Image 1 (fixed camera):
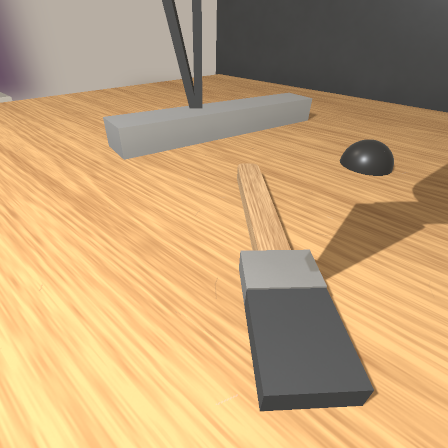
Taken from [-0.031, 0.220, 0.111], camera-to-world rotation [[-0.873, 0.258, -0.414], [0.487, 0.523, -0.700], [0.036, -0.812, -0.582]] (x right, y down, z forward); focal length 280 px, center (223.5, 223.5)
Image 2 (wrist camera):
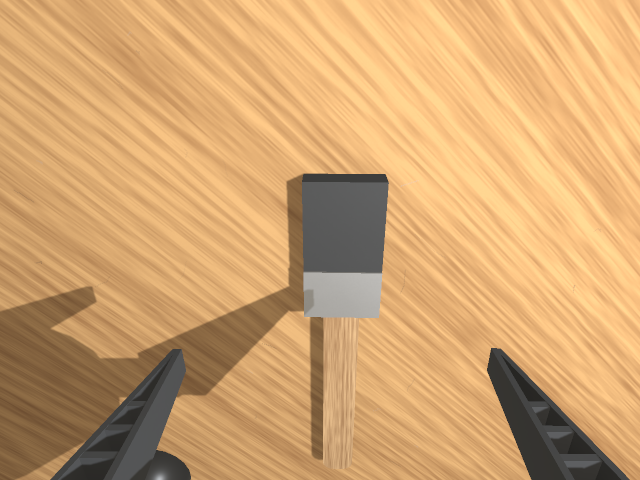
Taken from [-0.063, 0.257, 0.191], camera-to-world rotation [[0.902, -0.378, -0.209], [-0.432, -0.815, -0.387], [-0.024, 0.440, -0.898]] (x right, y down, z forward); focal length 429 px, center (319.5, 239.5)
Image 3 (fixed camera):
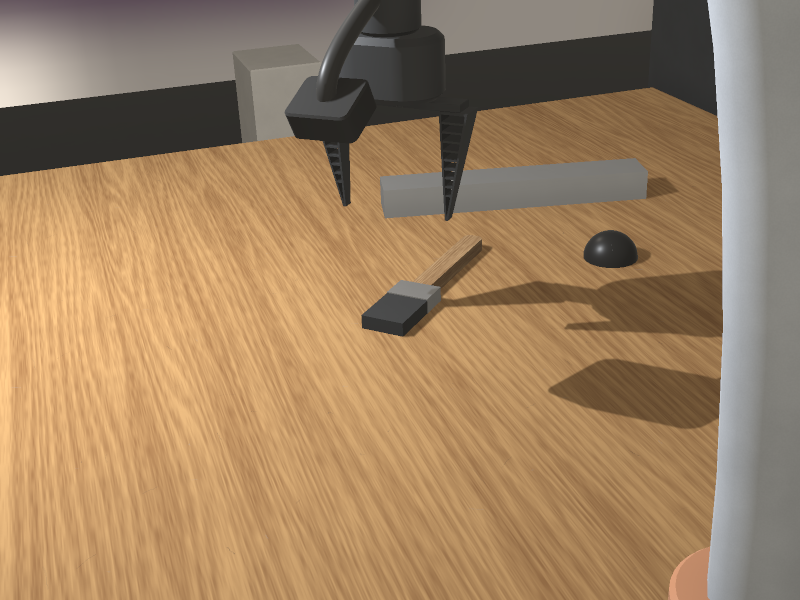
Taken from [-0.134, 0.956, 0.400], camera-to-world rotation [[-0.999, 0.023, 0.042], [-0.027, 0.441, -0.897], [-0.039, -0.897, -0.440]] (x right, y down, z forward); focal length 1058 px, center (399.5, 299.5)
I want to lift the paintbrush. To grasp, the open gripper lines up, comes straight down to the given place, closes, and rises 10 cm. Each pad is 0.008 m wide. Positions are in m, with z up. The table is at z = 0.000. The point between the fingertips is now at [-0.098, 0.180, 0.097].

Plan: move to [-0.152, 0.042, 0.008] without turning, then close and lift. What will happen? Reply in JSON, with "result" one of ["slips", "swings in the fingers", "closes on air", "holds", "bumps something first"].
{"result": "holds"}
